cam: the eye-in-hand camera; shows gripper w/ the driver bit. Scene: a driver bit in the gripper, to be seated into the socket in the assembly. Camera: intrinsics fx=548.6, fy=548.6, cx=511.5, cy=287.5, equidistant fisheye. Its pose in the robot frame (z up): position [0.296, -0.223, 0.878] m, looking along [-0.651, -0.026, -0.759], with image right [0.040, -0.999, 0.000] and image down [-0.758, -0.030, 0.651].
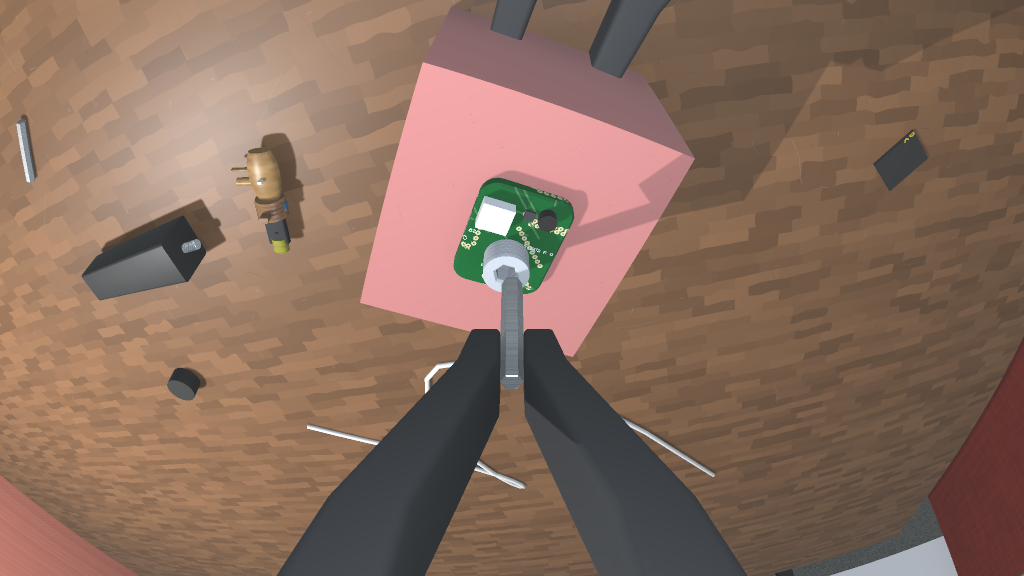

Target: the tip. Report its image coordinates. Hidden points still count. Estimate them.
[512, 283]
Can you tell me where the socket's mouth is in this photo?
[506, 274]
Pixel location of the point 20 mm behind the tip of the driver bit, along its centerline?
[512, 325]
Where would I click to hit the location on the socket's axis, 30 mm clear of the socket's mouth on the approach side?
[505, 340]
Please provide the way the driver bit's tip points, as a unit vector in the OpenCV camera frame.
[0.00, -0.65, 0.76]
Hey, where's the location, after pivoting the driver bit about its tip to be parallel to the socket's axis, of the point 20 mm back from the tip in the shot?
[512, 325]
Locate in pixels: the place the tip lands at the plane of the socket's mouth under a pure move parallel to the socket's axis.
[512, 283]
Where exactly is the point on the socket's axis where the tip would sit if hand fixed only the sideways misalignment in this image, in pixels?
[506, 275]
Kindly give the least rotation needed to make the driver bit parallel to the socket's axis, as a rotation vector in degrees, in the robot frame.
[0, 0, 0]
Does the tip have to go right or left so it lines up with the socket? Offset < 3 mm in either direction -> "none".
none
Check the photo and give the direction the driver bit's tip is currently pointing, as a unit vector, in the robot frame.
[0.00, 0.00, -1.00]
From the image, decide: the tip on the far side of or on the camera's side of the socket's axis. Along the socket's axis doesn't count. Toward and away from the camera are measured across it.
far side
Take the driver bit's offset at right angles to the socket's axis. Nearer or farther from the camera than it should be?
farther
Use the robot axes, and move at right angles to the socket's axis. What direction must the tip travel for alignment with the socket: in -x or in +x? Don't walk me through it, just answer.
+x
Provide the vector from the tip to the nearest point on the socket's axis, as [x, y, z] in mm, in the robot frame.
[3.4, 2.1, 0.0]
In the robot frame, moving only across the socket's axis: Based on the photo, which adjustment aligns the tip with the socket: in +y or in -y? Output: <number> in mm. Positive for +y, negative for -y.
2.1
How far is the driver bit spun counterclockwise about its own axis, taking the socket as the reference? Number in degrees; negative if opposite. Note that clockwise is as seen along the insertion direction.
20
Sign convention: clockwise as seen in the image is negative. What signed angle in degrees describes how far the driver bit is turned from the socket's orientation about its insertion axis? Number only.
20
